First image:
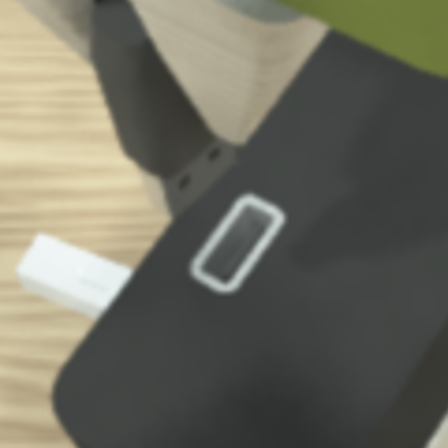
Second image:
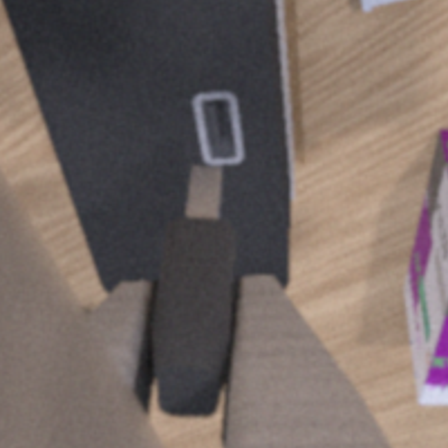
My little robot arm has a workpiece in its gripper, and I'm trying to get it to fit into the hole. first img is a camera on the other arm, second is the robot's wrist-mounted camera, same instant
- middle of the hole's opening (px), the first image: (237, 243)
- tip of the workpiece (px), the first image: (193, 182)
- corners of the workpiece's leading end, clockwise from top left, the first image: (148, 203), (213, 142), (237, 161), (173, 222)
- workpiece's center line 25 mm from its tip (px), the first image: (161, 68)
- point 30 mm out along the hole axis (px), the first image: (203, 136)
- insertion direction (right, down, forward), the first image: [0.14, 0.58, 0.80]
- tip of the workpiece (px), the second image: (206, 195)
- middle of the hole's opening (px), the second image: (219, 129)
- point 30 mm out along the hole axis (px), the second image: (206, 239)
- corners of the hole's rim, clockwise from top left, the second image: (199, 99), (229, 97), (237, 157), (209, 159)
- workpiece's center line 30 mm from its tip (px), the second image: (191, 347)
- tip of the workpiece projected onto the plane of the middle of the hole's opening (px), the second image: (216, 111)
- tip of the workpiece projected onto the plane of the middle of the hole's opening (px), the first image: (222, 264)

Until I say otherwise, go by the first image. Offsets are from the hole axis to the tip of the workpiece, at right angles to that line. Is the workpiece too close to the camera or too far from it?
Too close

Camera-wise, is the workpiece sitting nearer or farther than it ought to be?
nearer

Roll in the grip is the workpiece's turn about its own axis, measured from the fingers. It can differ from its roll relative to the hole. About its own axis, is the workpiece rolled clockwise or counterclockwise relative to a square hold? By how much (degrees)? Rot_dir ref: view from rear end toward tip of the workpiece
clockwise, 9 deg

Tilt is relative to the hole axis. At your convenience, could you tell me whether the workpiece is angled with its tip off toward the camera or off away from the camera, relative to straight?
Toward

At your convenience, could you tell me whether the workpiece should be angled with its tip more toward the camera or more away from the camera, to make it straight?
Away

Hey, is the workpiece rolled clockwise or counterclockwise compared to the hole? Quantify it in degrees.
clockwise, 9 deg

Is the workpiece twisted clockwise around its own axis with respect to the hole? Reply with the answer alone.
yes

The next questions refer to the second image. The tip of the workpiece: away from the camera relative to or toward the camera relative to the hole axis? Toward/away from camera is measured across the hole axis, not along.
toward
